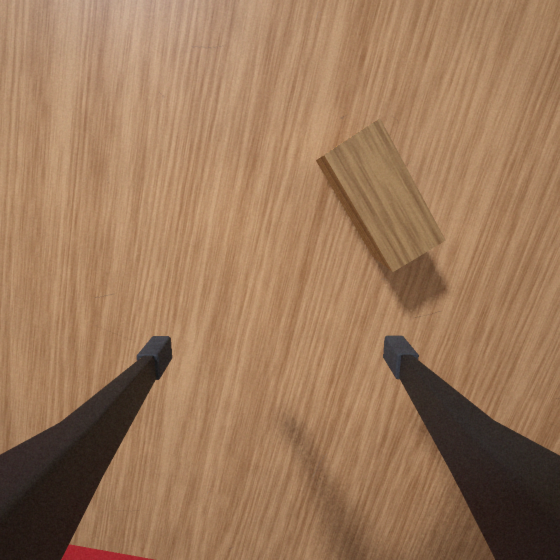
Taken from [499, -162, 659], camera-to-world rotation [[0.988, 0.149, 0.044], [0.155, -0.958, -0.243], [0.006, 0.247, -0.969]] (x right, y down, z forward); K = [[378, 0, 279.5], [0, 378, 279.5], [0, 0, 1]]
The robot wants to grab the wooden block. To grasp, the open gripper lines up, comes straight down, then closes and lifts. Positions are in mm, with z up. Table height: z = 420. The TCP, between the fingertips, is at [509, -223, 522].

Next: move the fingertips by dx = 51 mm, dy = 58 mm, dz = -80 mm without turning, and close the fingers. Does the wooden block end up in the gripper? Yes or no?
Yes

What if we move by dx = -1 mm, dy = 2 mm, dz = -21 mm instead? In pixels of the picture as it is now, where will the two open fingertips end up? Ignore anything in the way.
[182, 322] and [368, 322]

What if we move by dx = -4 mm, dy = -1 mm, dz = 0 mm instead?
[162, 348] and [373, 347]
